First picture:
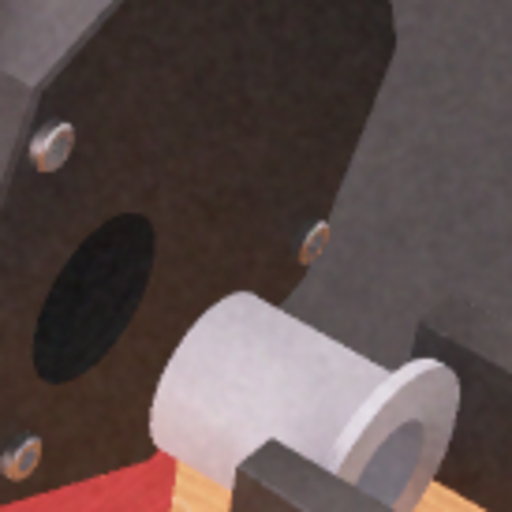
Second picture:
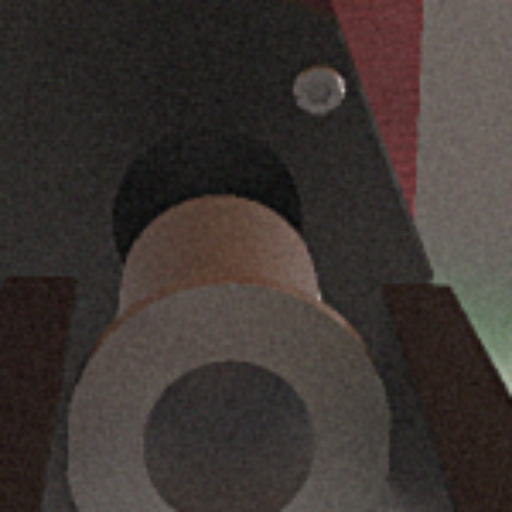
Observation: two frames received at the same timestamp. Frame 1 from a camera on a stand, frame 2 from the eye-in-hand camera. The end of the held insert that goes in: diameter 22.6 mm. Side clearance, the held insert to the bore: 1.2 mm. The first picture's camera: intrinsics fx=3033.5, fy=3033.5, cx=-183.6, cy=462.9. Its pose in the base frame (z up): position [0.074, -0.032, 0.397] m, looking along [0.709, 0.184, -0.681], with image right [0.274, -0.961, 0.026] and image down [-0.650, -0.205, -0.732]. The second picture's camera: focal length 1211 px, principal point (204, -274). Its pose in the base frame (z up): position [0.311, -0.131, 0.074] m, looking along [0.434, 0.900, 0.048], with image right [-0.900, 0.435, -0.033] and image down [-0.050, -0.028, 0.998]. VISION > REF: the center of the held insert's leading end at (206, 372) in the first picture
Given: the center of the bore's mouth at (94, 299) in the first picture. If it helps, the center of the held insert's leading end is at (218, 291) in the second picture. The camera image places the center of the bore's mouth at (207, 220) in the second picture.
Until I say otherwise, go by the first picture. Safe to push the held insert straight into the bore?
Yes. It's lined up and straight, so slide it straight in.
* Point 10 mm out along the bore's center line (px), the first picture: (155, 334)
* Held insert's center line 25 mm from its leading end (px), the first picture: (368, 467)
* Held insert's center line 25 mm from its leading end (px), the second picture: (228, 427)
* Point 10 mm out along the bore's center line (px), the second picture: (209, 257)
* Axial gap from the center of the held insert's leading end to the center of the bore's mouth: 18.9 mm
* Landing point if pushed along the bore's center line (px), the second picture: (213, 217)
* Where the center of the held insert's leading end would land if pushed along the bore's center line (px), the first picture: (90, 304)

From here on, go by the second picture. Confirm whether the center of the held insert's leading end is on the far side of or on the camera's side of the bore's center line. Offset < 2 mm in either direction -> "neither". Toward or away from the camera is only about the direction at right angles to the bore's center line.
neither
